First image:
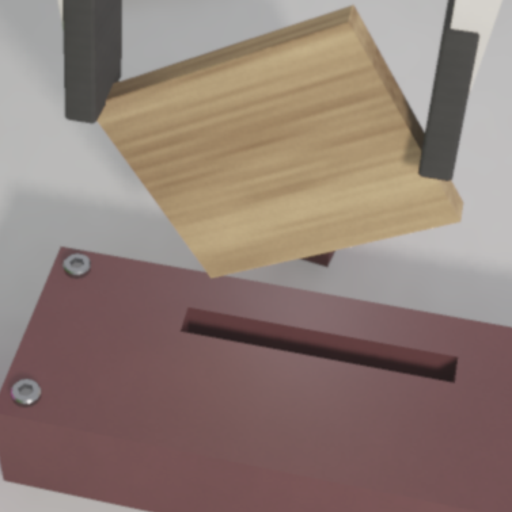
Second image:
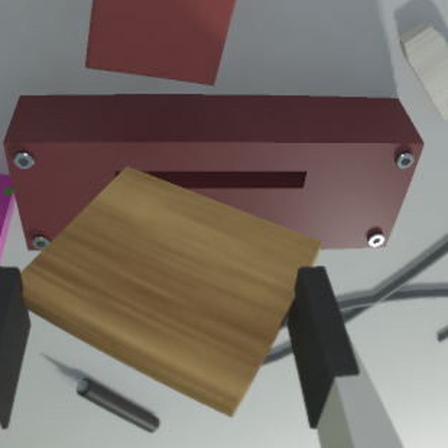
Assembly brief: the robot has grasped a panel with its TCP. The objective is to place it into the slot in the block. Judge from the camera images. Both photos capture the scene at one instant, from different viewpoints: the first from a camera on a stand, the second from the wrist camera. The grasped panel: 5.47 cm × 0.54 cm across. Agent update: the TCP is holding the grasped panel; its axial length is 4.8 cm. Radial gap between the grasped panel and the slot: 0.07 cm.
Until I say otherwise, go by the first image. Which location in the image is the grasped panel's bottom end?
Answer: (331, 242)

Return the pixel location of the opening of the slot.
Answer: (317, 344)

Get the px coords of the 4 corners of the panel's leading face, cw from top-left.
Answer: (217, 260), (464, 202), (461, 222), (211, 278)

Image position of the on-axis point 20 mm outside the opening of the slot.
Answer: (325, 279)

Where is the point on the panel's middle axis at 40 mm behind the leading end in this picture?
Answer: (235, 92)

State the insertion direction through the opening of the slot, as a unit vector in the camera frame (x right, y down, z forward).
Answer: [0.01, 0.70, 0.72]

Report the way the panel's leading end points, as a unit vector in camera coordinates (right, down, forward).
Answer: [0.50, 0.69, 0.52]

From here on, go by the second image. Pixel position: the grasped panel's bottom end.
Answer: (219, 209)

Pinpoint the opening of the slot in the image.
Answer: (211, 180)

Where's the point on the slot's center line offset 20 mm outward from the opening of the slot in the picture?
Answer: (216, 230)

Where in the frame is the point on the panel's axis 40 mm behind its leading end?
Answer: (133, 322)

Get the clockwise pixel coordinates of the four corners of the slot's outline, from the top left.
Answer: (114, 171), (307, 171), (303, 188), (115, 188)

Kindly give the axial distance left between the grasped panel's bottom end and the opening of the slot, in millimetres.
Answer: 21.1 mm

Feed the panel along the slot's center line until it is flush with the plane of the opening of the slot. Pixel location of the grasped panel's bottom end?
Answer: (212, 156)

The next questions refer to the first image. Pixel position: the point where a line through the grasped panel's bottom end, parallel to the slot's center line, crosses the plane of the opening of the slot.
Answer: (324, 311)

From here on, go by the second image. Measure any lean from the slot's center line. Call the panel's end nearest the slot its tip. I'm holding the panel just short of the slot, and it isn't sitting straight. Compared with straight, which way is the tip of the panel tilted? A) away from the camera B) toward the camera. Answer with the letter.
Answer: A

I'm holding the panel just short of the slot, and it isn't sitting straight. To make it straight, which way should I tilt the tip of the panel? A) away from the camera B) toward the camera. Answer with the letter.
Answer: B

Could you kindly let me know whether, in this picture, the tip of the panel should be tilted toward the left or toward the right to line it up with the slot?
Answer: The tip should be tilted toward the left.

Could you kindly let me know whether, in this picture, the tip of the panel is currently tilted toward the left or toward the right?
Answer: The tip is tilted toward the right.

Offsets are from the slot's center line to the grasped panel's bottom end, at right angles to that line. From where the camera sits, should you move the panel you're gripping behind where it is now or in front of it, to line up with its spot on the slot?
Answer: Behind

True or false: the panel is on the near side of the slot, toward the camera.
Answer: True

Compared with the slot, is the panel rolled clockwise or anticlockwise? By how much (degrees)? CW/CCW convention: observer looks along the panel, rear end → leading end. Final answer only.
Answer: 0°
